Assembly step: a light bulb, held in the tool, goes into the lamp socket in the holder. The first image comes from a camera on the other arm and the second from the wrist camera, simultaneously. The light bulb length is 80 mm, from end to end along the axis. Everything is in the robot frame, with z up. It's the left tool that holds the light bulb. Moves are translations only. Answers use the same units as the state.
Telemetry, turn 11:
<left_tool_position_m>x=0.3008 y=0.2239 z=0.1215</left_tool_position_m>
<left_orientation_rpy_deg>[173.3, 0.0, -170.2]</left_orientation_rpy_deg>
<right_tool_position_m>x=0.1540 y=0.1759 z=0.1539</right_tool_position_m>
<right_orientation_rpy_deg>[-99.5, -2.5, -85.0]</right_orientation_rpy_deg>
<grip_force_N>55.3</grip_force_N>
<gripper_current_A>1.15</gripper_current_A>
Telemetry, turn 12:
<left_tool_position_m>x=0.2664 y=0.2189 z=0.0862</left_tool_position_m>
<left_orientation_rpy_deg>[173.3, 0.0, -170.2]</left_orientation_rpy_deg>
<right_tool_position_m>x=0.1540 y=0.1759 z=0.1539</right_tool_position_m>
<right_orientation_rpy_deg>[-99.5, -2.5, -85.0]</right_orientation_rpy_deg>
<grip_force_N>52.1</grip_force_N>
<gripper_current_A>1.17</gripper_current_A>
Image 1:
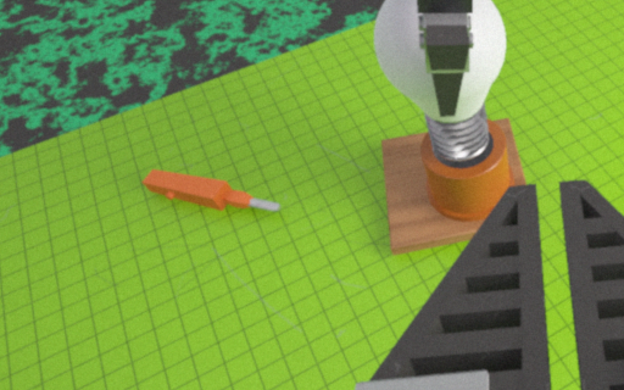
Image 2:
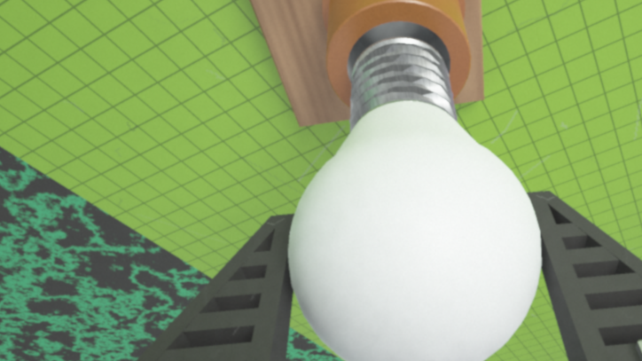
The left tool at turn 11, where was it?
x=0.3008 y=0.2239 z=0.1215
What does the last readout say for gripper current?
1.17 A
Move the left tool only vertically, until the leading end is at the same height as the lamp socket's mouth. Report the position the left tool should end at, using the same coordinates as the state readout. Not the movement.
x=0.2664 y=0.2189 z=0.0834
